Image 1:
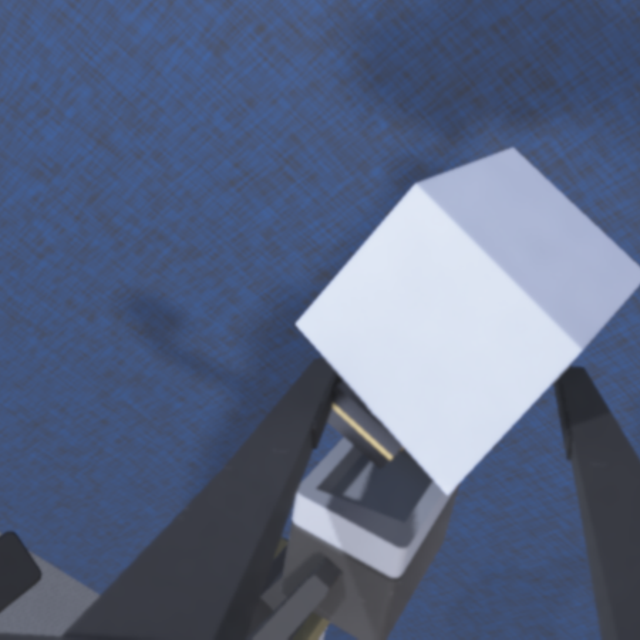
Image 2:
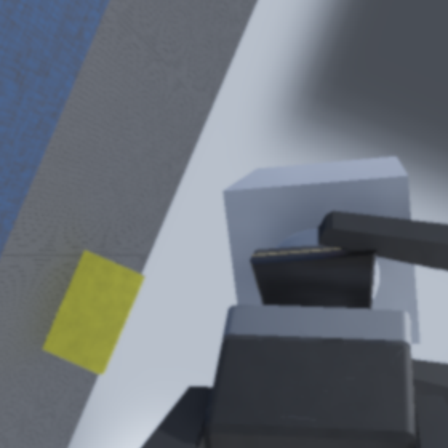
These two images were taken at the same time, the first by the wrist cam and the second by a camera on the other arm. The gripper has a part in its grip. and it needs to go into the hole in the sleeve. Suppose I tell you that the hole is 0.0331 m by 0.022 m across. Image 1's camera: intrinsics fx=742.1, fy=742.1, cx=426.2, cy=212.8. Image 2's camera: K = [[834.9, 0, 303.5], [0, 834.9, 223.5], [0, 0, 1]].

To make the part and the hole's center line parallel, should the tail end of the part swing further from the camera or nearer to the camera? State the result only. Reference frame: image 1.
Further

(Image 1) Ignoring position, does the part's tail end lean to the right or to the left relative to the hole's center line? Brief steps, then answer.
Leading end at [379, 415]
50 mm back along its center line: [495, 285]
If it were straight, that would be at [418, 234]
The difference has a component of 85.3 px to the right
At about 4.65 px/mm, that's 85.3 / 4.65 = 18.3 mm
Its tail end leans asin(18.3 / 50) = 21° that way, so its leading end points to the left
Final answer: Right

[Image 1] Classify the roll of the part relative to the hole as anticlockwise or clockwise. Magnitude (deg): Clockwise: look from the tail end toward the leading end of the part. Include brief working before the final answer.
Across its leading end, its midline runs from [354, 386] to [405, 444]
Matched to the hole, that would run from [351, 388] to [407, 441]
So it's rolled about 7° clockwise
Final answer: Clockwise, 7°

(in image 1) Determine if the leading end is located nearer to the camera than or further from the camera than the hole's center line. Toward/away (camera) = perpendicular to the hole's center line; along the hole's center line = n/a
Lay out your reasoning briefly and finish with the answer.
Image 1: leading end at [379, 415], hole at [388, 468]
Image 2: leading end at [316, 297], hole at [318, 353]
Let g be the gap along the axis, d the offset away from image 1's camera, and s the offset to the right in image 1
s ≈ -5.1 mm
In image 1 it looks 11.4 mm out along the axis: 0.74 g + 0.67 d + 0.01 s = 11.4
In image 2 it looks -1.5 mm across the axis (right is positive): -0.96 d - 0.28 s = -1.5
Solving: g = 12.7 mm, d = 3.1 mm
Final answer: Further

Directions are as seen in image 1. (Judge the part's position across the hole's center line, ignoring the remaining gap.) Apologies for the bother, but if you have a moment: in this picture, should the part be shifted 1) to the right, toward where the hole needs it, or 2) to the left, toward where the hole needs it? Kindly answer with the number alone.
1

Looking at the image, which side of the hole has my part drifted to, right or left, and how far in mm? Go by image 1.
Left, 5.1 mm
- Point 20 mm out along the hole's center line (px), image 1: [403, 403]
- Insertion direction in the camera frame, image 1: [-0.20, 0.90, 0.39]
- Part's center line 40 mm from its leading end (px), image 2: [326, 250]
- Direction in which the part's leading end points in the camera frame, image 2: [-0.09, 0.25, -0.96]
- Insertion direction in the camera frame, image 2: [-0.07, 0.61, -0.79]
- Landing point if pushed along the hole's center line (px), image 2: [313, 335]
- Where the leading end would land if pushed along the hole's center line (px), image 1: [370, 455]
